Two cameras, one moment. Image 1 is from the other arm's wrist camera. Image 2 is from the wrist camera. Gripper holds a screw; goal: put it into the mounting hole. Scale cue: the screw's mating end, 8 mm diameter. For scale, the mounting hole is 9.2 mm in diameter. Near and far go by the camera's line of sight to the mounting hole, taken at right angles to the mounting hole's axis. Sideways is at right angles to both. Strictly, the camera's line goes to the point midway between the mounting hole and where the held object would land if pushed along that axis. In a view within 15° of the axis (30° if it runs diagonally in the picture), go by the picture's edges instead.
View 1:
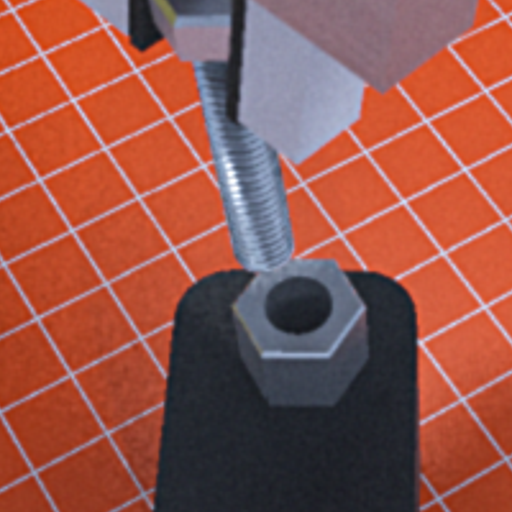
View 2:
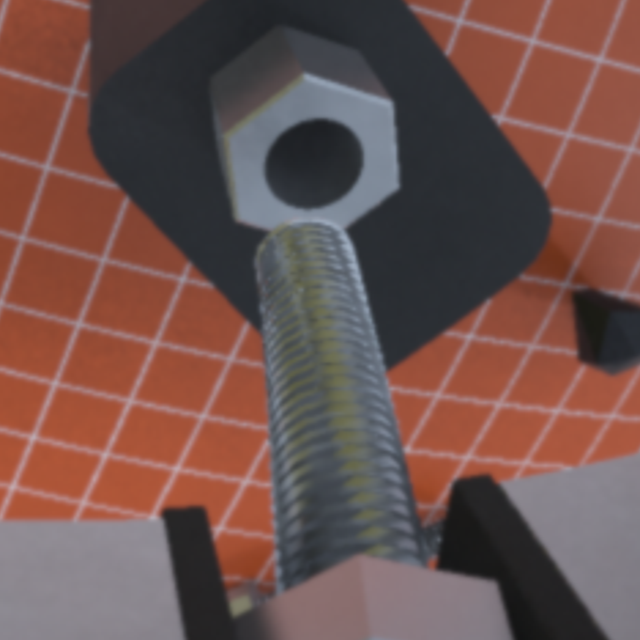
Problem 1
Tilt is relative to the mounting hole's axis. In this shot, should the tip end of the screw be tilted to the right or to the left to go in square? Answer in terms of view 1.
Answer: It should be tilted to the left.

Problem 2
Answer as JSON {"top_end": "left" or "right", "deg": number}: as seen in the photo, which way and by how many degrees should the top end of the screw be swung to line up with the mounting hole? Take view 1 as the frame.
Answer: {"top_end": "right", "deg": 2}

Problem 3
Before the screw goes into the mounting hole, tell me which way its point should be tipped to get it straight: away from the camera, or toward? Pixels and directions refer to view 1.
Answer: Away

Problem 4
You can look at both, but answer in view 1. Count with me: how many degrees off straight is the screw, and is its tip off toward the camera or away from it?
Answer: 6 degrees, toward the camera.

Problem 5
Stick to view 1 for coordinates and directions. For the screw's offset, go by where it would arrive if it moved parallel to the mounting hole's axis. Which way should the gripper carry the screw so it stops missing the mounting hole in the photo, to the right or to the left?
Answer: It should carry it to the right.

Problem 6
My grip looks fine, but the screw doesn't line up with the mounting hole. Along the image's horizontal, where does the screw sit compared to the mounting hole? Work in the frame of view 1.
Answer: To the left of it.

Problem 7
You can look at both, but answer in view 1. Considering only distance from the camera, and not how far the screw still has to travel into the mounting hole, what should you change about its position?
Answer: Move it closer to the camera
